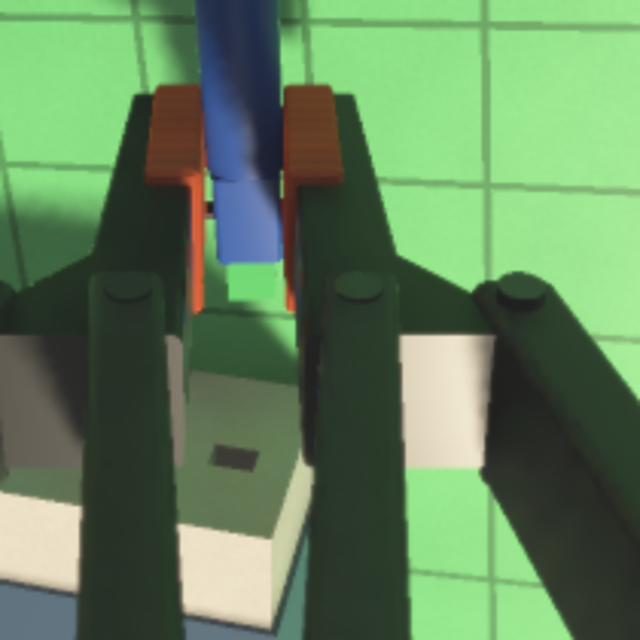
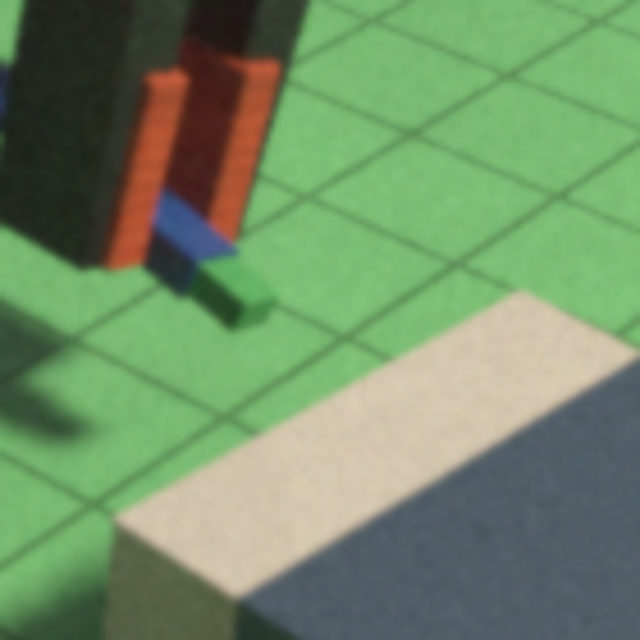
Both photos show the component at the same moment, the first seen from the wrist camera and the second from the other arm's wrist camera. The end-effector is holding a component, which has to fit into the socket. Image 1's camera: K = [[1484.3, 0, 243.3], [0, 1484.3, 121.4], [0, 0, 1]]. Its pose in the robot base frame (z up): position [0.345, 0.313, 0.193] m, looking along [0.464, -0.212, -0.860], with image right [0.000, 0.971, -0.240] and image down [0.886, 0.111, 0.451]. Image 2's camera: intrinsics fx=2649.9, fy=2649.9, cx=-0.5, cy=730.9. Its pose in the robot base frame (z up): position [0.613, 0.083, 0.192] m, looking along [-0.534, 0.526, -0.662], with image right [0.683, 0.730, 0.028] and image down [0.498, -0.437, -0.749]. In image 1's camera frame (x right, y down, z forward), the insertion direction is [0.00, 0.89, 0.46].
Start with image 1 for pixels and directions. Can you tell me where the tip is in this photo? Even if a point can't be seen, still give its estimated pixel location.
(252, 289)

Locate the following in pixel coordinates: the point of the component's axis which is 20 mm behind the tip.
(245, 174)

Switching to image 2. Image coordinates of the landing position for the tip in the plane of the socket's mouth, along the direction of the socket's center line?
(461, 430)

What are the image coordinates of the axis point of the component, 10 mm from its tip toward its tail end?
(193, 261)

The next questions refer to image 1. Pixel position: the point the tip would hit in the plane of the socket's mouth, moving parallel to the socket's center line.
(251, 461)

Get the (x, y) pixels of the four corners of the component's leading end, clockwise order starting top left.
(229, 278), (275, 277), (275, 299), (229, 301)

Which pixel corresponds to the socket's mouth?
(233, 457)

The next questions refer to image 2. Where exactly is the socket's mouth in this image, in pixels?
(445, 441)

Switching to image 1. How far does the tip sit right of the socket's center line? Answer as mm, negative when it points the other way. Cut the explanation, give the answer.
2.5

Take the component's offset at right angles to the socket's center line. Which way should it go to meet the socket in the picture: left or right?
Left

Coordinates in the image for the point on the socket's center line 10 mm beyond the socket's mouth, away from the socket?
(233, 400)

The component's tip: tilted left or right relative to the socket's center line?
right

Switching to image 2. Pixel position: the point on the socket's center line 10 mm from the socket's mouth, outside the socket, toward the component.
(371, 399)

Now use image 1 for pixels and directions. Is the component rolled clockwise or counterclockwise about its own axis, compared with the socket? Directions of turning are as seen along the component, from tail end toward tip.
counterclockwise

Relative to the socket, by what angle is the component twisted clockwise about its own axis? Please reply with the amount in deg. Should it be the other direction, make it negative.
-14

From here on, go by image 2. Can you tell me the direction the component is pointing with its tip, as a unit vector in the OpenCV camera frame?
[0.66, 0.65, -0.39]

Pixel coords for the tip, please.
(255, 314)

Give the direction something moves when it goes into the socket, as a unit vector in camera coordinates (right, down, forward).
[0.68, 0.50, -0.53]

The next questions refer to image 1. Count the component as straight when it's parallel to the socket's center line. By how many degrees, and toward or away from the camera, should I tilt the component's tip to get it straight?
12 degrees, toward the camera.

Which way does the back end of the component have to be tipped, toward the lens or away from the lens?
Away from the lens
